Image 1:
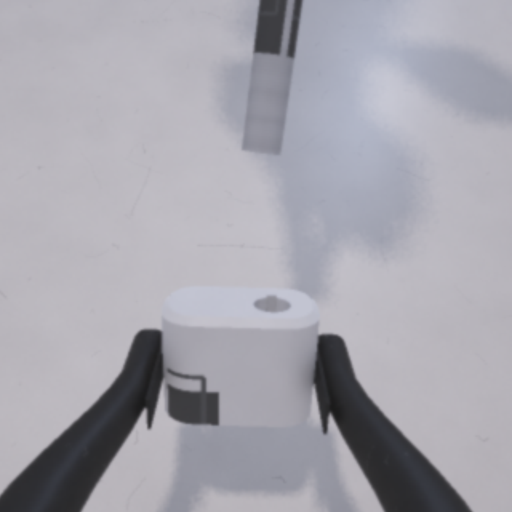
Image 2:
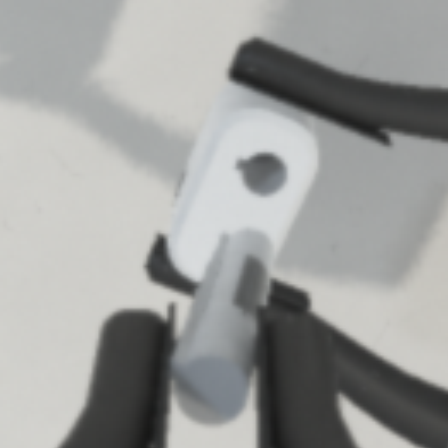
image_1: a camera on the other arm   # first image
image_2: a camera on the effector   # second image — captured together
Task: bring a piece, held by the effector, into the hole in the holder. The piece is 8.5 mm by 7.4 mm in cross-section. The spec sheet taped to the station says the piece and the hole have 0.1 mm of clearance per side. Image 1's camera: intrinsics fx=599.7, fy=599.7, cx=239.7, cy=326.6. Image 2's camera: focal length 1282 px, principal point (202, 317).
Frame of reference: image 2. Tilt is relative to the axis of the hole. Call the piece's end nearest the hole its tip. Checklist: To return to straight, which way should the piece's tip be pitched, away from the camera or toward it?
The tip should be pitched 8° toward the camera.

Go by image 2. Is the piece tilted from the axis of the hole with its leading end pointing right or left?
right

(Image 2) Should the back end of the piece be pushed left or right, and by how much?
Right, 4°

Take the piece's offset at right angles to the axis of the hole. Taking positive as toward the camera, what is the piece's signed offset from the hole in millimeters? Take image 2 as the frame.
-2.4 mm

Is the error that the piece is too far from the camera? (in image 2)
Yes

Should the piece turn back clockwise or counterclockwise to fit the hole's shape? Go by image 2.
counterclockwise

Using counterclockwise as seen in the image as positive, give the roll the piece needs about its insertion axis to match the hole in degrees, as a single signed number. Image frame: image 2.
6

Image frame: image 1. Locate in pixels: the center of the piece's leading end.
(261, 152)

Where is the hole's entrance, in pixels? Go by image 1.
(272, 304)

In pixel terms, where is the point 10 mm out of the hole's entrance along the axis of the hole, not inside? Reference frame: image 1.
(274, 258)

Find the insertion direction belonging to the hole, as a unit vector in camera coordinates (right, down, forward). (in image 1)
[-0.03, 0.90, 0.44]

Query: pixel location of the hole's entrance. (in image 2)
(264, 174)

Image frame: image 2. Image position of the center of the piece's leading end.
(248, 253)

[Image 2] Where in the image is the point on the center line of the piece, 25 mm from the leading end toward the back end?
(236, 297)

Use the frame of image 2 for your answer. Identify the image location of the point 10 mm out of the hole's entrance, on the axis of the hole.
(265, 193)

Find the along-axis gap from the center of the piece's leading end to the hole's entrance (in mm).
29.8

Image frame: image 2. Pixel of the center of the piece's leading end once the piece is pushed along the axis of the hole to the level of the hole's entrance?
(247, 189)

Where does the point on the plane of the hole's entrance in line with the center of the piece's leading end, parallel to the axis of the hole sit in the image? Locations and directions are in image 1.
(255, 301)

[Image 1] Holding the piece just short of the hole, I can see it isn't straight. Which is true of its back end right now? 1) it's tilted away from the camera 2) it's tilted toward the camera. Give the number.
1
